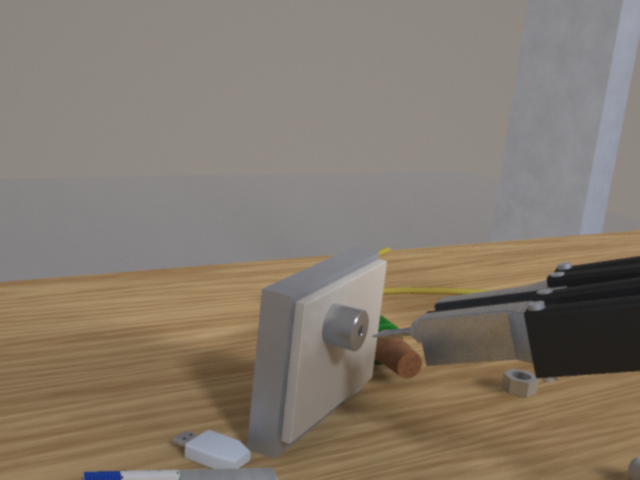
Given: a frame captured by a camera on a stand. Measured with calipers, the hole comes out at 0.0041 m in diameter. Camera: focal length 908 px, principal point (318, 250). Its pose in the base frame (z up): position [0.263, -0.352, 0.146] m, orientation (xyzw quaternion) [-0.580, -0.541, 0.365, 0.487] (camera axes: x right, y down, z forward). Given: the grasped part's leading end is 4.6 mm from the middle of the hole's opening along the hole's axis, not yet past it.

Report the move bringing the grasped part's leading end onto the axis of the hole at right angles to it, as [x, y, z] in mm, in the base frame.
[-0.5, 0.4, 0.5]

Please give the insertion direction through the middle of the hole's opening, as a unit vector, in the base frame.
[-0.57, -0.82, 0.00]

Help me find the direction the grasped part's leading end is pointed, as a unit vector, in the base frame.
[-0.48, -0.81, -0.34]

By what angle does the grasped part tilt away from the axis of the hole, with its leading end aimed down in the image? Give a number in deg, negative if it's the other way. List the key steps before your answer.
Leading end at (372, 336)
10 mm back along its center line: (400, 332)
If it were straight, that would be at (399, 343)
The difference has a component of 10.5 px up in the image
At about 3.04 px/mm, that's 10.5 / 3.04 = 3.5 mm
Its back end leans asin(3.5 / 10) = 20° that way, so its leading end points down in the image
=> 20
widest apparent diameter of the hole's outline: 12 px
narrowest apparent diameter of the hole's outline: 4 px
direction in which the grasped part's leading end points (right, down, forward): [-0.90, 0.15, 0.40]
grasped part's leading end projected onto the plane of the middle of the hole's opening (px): (359, 332)
